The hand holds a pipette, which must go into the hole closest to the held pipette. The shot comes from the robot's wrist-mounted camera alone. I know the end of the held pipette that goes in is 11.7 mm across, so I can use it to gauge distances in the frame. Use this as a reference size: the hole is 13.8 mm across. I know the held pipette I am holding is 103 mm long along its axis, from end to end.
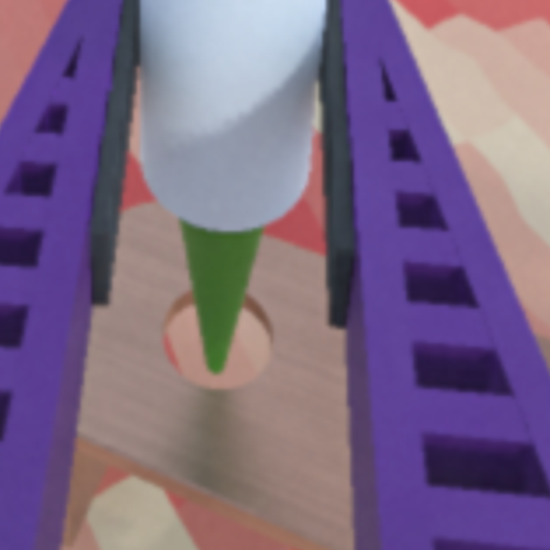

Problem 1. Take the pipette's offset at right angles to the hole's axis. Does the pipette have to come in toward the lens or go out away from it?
out
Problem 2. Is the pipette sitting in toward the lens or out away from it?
in
